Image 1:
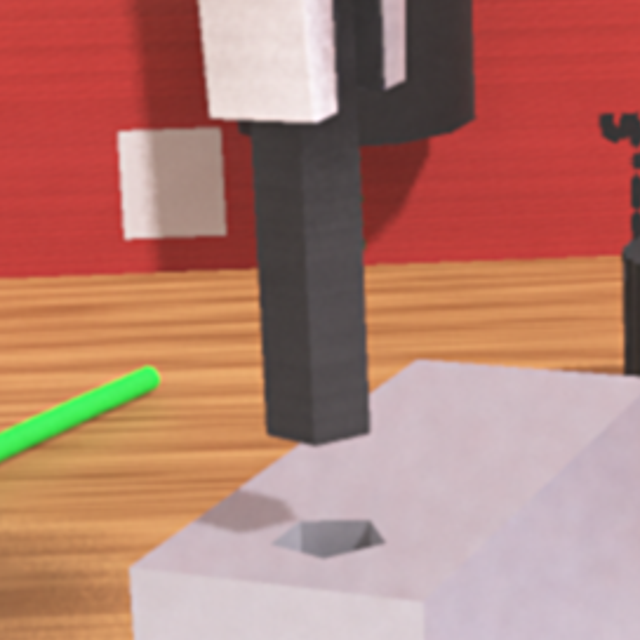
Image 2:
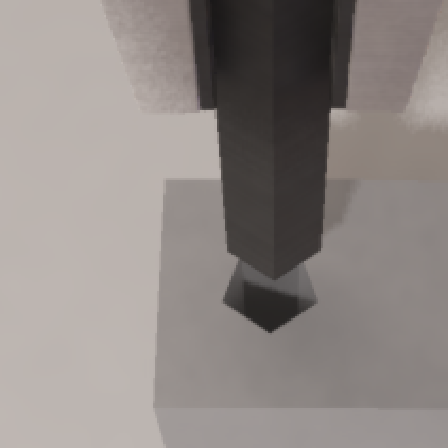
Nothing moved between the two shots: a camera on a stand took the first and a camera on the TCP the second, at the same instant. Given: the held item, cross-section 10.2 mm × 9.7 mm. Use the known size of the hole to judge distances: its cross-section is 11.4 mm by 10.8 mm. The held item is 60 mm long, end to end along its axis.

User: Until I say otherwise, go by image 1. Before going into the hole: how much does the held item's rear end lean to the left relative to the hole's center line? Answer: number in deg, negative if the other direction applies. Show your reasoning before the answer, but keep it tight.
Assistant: Lower end at (319, 430)
30 mm back along its center line: (306, 128)
If it were straight, that would be at (306, 128)
The difference has a component of 0.0 px to the left
At about 10.53 px/mm, that's 0.0 / 10.53 = 0.0 mm
Its rear end leans asin(0.0 / 30) = 0° that way
Answer: 0
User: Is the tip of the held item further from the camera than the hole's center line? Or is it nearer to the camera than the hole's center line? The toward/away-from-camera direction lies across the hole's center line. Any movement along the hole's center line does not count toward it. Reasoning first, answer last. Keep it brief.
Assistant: Image 1: lower end at (319, 430), hole at (330, 537)
Image 2: lower end at (274, 238), hole at (270, 287)
Let g be the gap along the axis, d the offset away from image 1's camera, and s the offset to the right in image 1
s ≈ -0.5 mm
In image 1 it looks 10.3 mm out along the axis: 0.94 g + 0.34 d = 10.3
In image 2 it looks 0.5 mm across the axis (right is positive): 0.92 d + 0.4 s = 0.5
Solving: g = 10.7 mm, d = 0.8 mm
Answer: further
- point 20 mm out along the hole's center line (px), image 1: (321, 340)
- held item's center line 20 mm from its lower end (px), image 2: (273, 138)
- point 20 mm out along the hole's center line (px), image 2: (269, 202)
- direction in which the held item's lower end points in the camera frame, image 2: [0.00, 0.31, 0.95]
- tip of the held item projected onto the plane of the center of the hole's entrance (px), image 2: (274, 281)
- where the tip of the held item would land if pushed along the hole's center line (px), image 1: (324, 534)
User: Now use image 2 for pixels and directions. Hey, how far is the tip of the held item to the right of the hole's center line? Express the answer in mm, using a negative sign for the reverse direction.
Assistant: 0.5
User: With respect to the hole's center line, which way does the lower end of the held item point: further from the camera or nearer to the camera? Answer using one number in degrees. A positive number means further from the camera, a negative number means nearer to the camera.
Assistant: 0
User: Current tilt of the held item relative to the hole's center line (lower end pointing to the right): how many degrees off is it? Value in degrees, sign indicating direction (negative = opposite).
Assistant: 0
